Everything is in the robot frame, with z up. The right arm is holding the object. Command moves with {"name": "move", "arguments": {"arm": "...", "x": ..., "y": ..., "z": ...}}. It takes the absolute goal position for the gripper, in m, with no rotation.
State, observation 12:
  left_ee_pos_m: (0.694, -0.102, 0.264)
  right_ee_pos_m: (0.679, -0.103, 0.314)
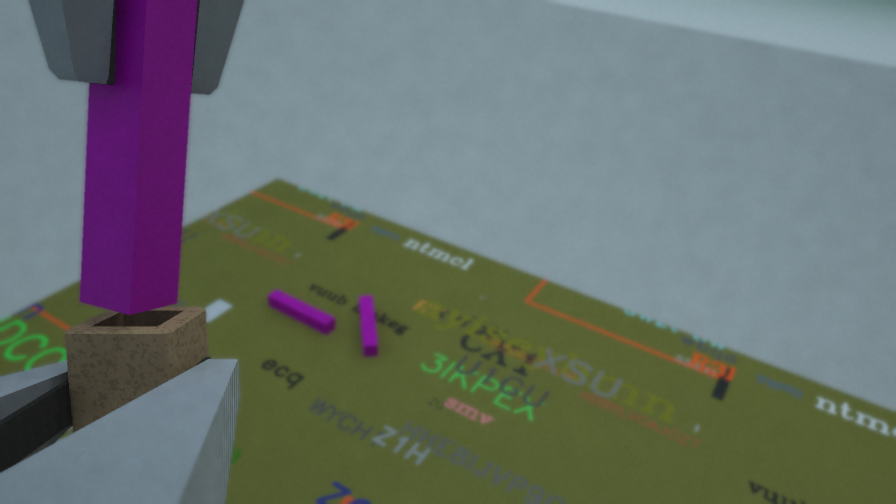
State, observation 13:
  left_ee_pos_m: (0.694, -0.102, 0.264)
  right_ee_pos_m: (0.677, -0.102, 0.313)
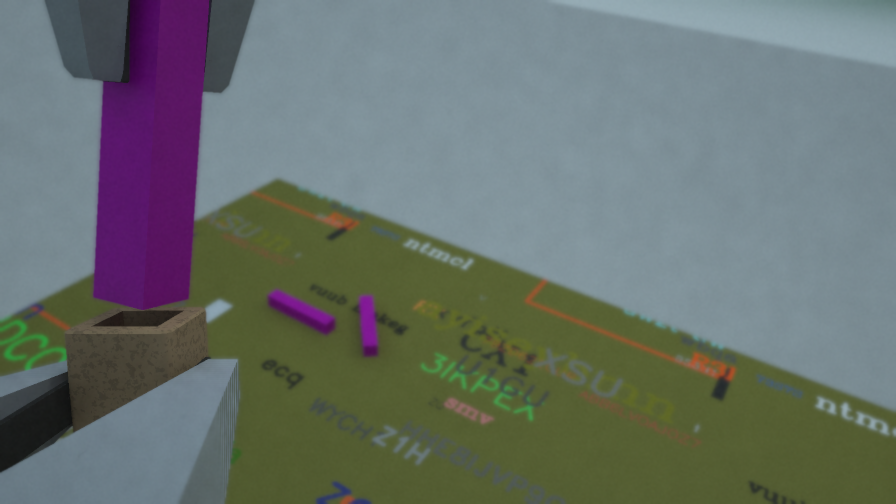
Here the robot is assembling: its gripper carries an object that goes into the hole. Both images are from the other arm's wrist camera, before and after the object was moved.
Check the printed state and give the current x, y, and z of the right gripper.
(0.677, -0.102, 0.313)
